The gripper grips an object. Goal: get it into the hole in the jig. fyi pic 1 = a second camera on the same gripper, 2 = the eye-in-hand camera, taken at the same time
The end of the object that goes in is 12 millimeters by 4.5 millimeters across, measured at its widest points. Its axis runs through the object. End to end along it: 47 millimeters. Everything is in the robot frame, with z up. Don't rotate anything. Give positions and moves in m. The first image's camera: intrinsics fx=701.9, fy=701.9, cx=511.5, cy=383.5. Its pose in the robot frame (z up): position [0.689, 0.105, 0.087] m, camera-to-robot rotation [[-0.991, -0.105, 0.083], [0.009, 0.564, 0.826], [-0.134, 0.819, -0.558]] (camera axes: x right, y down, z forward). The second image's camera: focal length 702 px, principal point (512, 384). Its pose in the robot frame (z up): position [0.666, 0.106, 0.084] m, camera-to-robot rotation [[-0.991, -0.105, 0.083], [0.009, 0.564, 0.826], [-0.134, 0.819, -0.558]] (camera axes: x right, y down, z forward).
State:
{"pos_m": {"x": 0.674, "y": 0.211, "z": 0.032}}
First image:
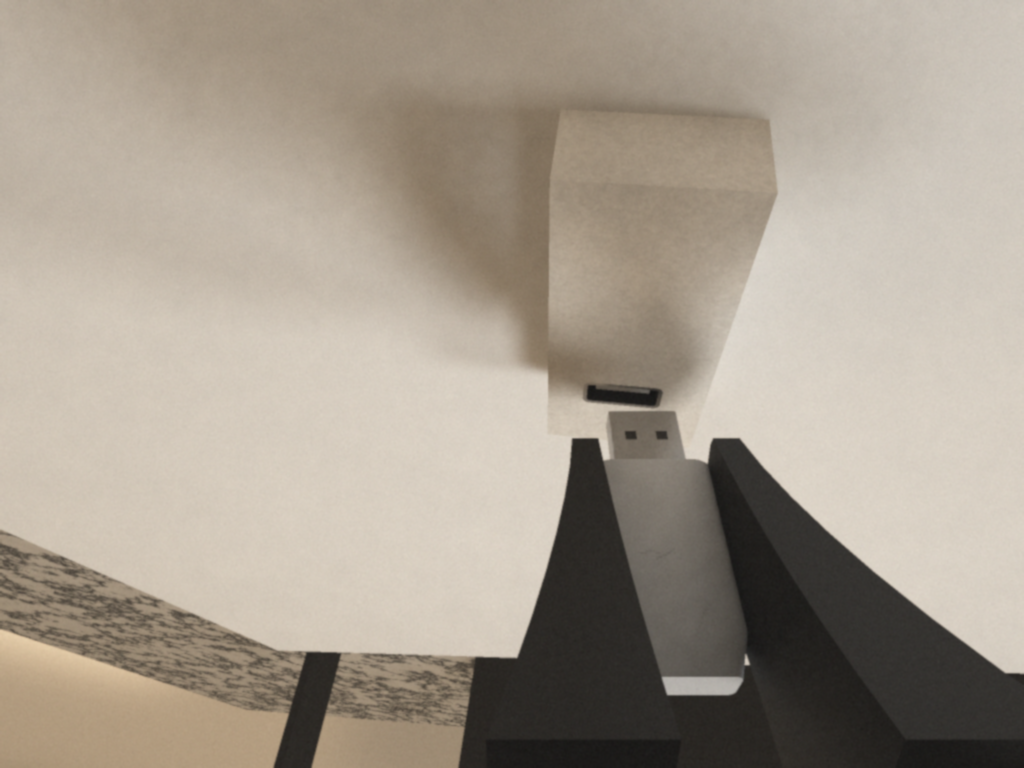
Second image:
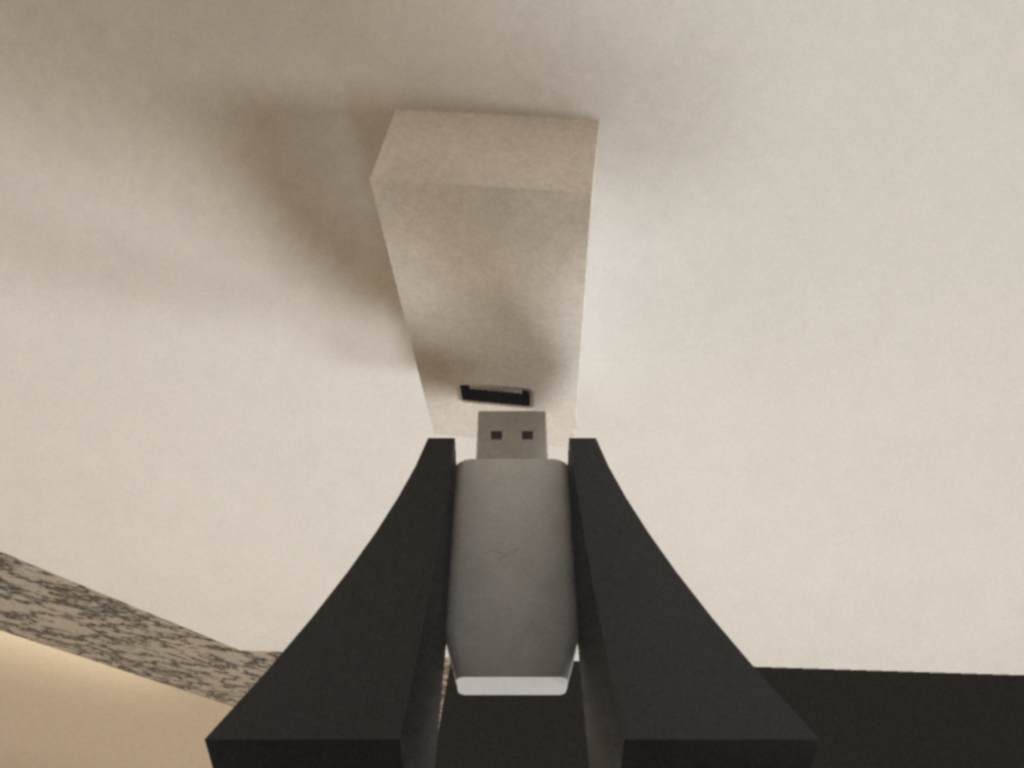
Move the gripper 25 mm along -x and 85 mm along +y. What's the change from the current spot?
{"x": -0.025, "y": 0.085, "z": 0.000}
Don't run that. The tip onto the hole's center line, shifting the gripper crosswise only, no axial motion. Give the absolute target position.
{"x": 0.678, "y": 0.210, "z": 0.032}
